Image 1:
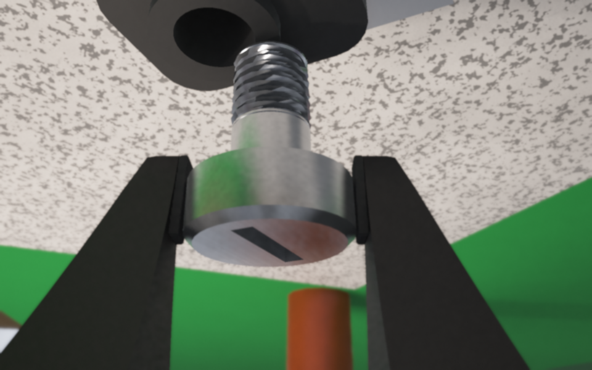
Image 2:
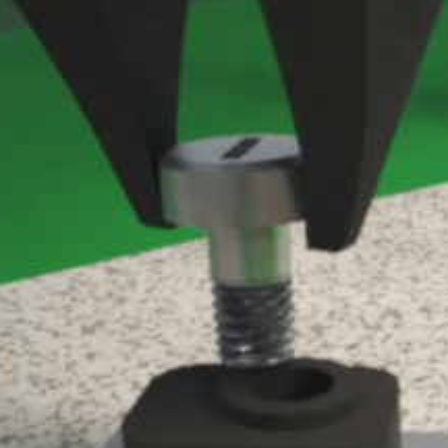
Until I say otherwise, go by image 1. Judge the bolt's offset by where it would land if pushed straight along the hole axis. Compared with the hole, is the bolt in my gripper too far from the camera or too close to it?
It's too far from the camera.

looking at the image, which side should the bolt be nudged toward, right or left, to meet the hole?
left

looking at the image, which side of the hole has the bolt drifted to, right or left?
right

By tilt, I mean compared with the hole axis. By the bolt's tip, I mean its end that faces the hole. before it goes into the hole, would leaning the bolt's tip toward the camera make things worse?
yes

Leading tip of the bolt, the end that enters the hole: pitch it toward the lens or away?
Away

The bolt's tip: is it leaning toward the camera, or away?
toward

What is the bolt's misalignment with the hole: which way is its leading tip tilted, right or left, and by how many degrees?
Left, 1.7 degrees

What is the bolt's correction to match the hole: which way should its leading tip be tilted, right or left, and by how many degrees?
Right, 1.7 degrees

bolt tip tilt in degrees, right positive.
-1.7
